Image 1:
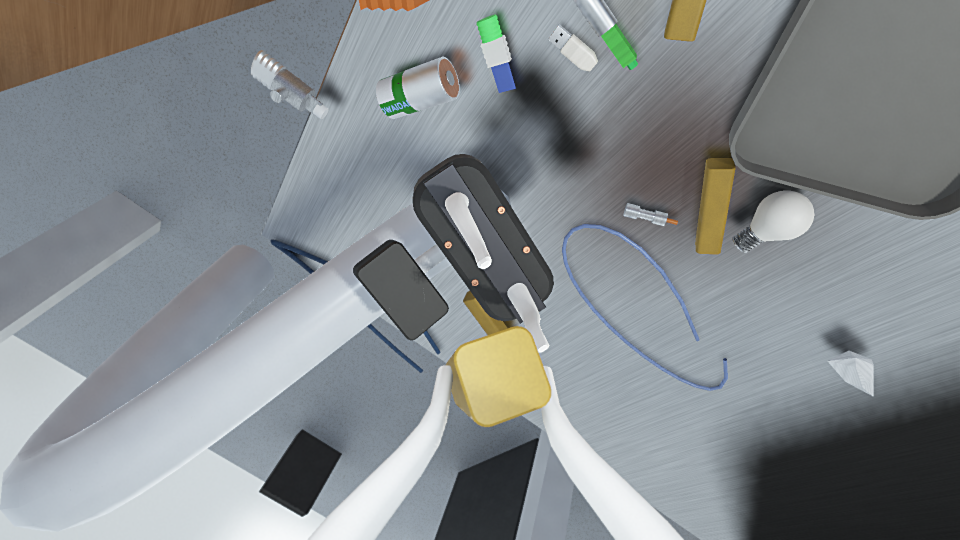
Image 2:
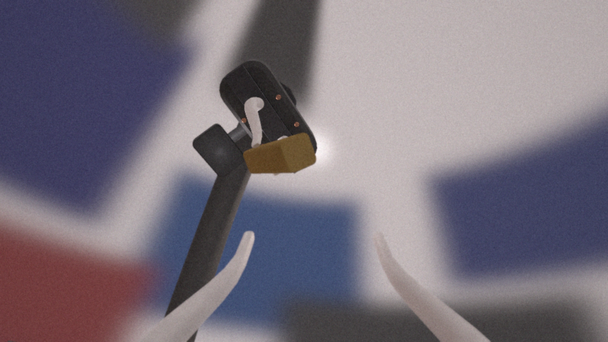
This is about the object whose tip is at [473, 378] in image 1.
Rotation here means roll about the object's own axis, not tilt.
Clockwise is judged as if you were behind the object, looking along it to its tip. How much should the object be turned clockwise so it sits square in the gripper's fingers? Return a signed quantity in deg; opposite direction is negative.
19
